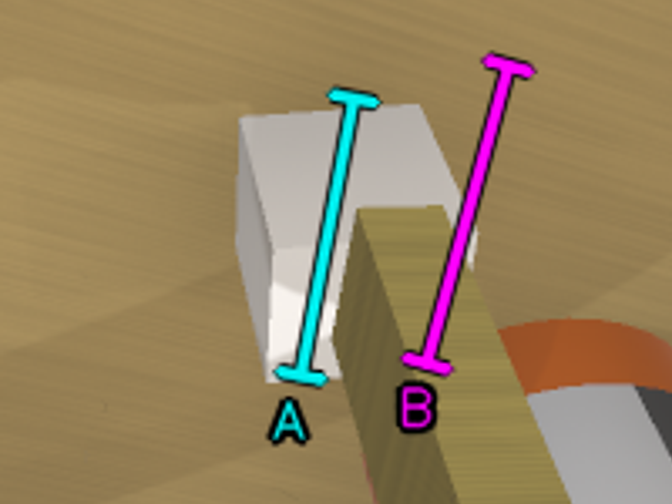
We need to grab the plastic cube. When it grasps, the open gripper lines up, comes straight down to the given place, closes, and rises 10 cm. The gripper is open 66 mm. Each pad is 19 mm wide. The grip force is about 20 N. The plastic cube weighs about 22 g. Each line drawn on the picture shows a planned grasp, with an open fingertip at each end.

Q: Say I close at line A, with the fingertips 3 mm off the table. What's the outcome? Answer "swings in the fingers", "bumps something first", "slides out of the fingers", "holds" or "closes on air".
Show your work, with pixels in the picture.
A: Open fingertips: [301, 375] and [353, 98]
Way in: clear.
The fingers overlap it by 26 mm from their tips.
Width at the pads: 28 mm
Once gripped, the pads press on it head-on.
Weight: about 22 g
Center of mass: [344, 240], 1 mm horizontally from the middle of where it's gripped
The pads can hold that.
Answer: holds
